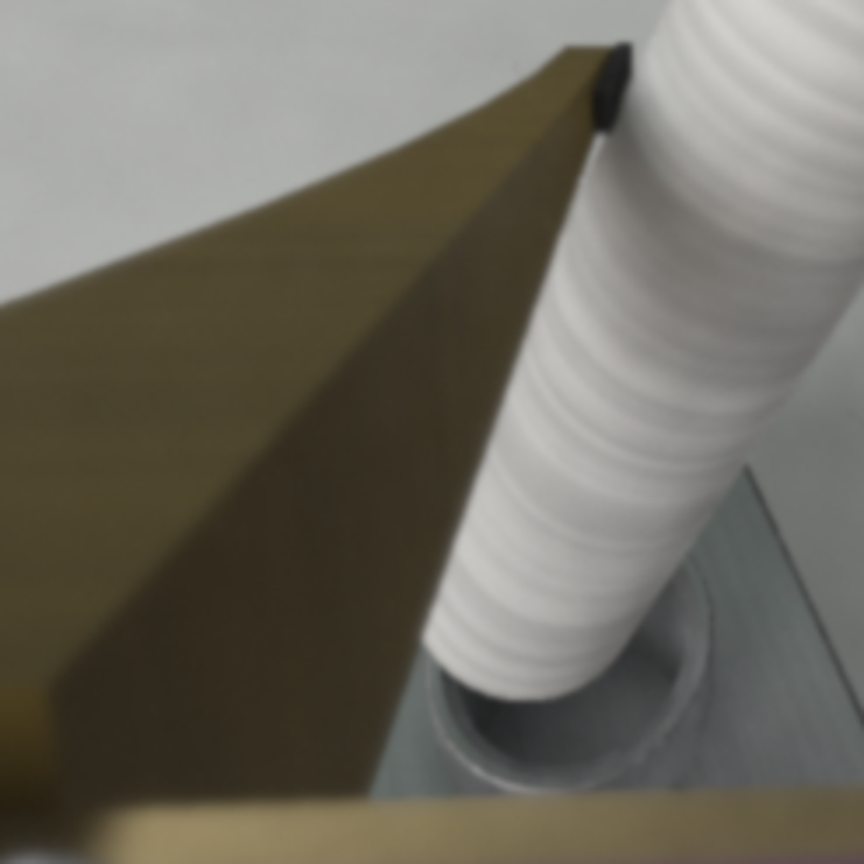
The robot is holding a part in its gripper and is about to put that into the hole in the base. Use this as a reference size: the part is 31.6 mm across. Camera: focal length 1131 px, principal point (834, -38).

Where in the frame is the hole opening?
(573, 634)
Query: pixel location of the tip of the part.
(524, 581)
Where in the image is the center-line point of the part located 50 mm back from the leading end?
(659, 342)
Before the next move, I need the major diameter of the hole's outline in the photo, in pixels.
248 px
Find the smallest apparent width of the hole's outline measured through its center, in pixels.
209 px
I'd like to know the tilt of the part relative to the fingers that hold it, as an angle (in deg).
73°
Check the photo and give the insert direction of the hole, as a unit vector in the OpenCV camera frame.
[-0.06, 0.87, 0.49]
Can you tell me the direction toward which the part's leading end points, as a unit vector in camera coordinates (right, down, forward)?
[-0.43, 0.79, 0.44]
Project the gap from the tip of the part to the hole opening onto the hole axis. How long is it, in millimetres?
16 mm
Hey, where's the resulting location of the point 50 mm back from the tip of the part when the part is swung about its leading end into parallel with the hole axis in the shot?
(488, 316)
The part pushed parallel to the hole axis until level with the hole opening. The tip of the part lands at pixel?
(533, 647)
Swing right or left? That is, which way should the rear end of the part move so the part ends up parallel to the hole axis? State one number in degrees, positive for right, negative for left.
-21
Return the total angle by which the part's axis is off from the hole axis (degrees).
22°
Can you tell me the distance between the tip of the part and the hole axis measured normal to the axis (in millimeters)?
6 mm
